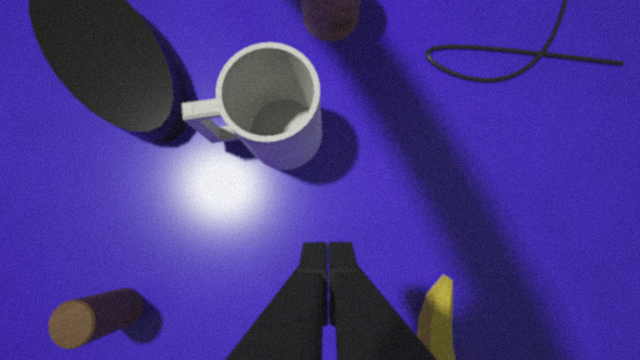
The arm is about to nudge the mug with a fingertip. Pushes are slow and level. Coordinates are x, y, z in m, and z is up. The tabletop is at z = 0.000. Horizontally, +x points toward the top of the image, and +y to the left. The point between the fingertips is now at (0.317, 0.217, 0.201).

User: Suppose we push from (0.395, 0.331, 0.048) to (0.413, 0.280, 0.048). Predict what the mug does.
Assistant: It slides along with almost no turn.
